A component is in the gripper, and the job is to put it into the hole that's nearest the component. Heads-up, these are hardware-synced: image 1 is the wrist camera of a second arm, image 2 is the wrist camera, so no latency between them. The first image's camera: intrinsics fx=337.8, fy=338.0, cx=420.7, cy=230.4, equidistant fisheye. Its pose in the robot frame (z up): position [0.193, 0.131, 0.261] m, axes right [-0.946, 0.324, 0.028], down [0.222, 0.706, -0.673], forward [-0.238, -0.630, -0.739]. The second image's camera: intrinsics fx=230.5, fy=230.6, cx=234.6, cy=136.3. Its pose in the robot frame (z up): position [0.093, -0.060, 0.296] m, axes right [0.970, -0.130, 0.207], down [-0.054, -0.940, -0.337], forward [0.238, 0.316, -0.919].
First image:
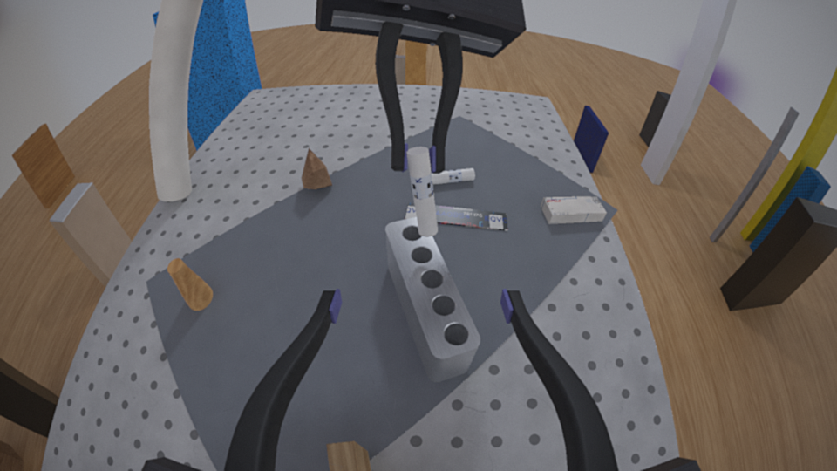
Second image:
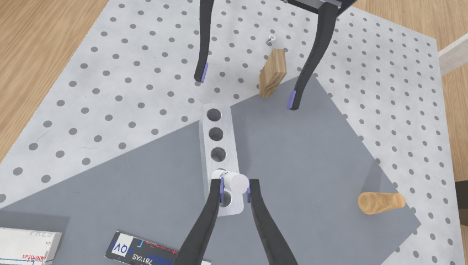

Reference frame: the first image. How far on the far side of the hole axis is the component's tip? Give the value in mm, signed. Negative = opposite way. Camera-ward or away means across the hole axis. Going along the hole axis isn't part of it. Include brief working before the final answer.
The first image: tip at (428, 232), hole at (421, 254)
The second image: tip at (218, 176), hole at (220, 175)
Let g be the gap along the axis, d the offset away from the first image's camera, and s the offset to the right in the first image
s ≈ 4.1 mm
In the first image it looks 16.9 mm out along the axis: 0.62 g + 0.78 d - 0.01 s = 16.9
In the second image it looks -2.3 mm out along the axis: 0.23 g - 0.89 d - 0.4 s = -2.3
Solving: g = 19.9 mm, d = 5.9 mm
Final answer: 5.9

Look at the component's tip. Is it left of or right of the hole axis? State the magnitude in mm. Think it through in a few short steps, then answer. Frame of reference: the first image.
Tip at (428, 232), hole at (421, 254)
Gap along the axis ≈ 19.7 mm
Pushed straight in, it lands at (427, 248)
Its miss has a component of 5.2 px right
Scale that way ≈ 1.28 px/mm
Offset = 5.2 / 1.28 = 4.1 mm
Final answer: Right, 4.1 mm

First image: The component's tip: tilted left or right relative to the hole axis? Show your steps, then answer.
Tip at (428, 232)
50 mm back along its center line: (420, 170)
If it were straight, that would be at (431, 179)
The difference has a component of 12.2 px left
At about 1.54 px/mm, that's 12.2 / 1.54 = 7.9 mm
Its top leans asin(7.9 / 50) = 9° that way, so its tip points right
Final answer: Right

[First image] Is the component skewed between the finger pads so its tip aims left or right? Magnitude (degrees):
Right, 17°

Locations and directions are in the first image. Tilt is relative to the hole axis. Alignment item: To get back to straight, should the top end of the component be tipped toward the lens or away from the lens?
The top end should be tipped 13° toward the lens.

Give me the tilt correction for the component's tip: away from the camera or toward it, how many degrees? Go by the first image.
Away from the camera, 13°
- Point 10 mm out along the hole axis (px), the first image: (422, 246)
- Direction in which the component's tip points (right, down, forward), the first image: [0.12, 0.82, 0.57]
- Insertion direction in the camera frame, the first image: [-0.03, 0.67, 0.74]
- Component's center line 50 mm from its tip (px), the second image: (233, 182)
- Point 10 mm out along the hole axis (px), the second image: (222, 174)
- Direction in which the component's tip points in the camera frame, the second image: [-0.30, 0.09, 0.95]
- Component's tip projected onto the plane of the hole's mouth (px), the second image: (215, 180)
